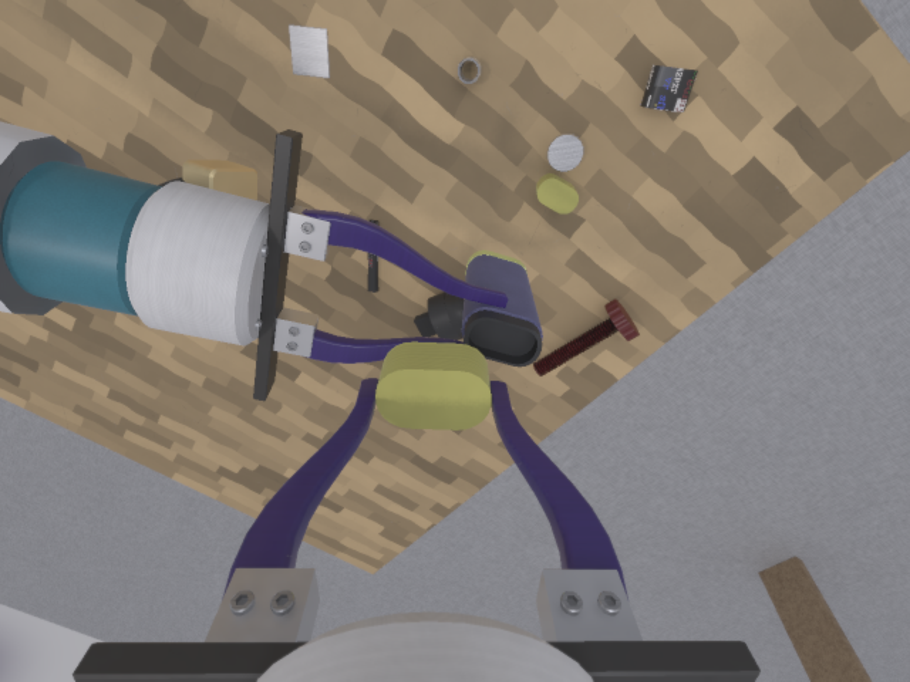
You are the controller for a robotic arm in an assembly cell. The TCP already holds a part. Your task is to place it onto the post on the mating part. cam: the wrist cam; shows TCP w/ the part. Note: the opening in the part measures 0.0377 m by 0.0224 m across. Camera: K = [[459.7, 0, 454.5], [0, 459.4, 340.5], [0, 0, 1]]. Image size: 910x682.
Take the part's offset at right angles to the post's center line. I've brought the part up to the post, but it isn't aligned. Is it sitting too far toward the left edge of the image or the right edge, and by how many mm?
The left edge, 28.1 mm
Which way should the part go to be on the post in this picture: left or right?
right
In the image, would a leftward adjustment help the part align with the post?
No
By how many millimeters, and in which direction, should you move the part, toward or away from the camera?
2.3 mm away from the camera
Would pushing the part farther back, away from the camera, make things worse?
No
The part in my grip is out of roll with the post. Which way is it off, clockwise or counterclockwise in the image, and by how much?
Counterclockwise, by 13.4°.
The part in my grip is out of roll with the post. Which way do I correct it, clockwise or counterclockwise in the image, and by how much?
Clockwise, by 13.4°.
